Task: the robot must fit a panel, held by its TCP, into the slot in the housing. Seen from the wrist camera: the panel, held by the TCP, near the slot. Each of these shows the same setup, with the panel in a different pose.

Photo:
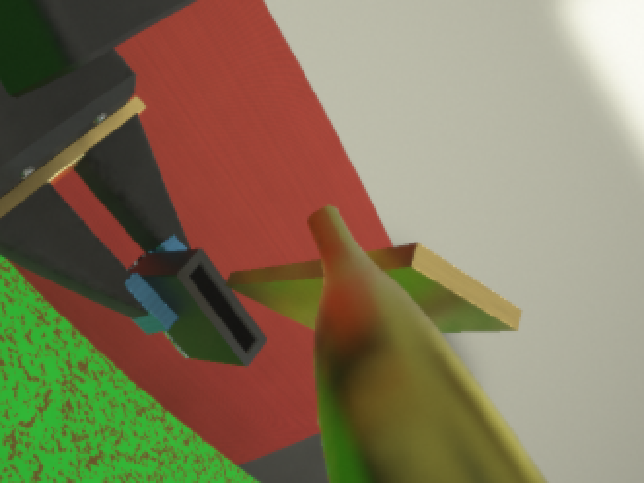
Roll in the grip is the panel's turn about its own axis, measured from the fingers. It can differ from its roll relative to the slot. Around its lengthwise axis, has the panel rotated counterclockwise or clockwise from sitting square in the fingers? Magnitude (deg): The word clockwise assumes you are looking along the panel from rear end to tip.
23° counterclockwise
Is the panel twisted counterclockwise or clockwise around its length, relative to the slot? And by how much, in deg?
21° counterclockwise
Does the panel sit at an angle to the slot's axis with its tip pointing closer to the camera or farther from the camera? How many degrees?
17° farther
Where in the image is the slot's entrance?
x=225, y=310
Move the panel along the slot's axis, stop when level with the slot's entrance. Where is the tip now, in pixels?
x=233, y=302

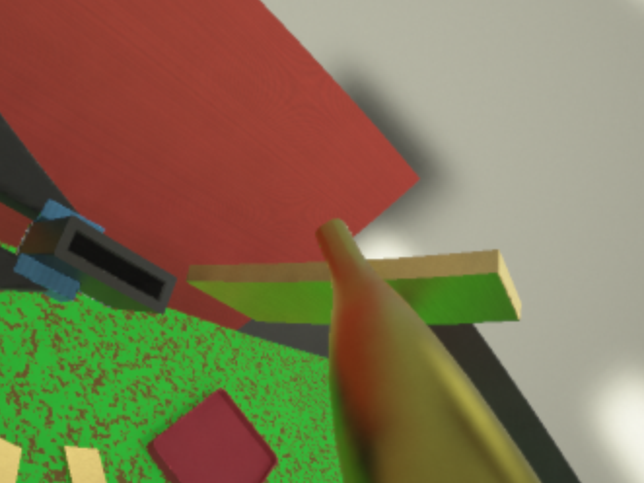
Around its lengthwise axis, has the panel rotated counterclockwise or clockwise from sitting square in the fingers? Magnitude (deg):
27° counterclockwise
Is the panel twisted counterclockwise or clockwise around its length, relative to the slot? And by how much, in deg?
3° counterclockwise
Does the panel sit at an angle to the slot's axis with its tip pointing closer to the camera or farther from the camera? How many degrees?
9° closer
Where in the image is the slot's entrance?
x=119, y=267
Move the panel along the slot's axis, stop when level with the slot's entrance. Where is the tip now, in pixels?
x=163, y=293

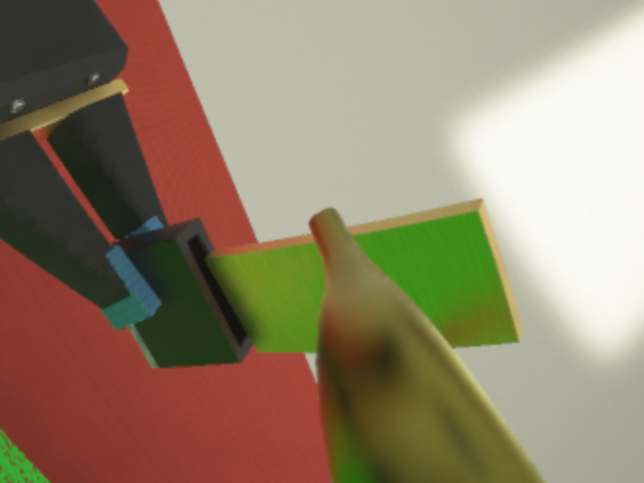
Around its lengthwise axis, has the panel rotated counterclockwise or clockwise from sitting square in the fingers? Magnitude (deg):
7° clockwise
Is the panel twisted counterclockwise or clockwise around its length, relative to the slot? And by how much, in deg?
3° counterclockwise
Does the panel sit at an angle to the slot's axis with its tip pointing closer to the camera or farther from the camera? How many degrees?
12° farther
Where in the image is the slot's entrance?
x=220, y=291
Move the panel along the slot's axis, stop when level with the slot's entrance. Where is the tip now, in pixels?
x=229, y=304

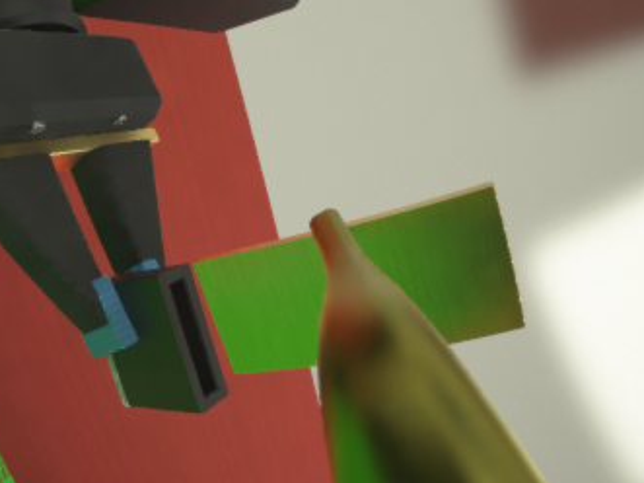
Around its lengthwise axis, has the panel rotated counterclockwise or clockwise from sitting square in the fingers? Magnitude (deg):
17° clockwise
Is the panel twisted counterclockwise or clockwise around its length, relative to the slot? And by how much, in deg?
6° counterclockwise
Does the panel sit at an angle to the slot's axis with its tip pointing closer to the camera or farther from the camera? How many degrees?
7° closer
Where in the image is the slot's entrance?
x=194, y=339
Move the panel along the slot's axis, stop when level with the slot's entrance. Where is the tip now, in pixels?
x=189, y=319
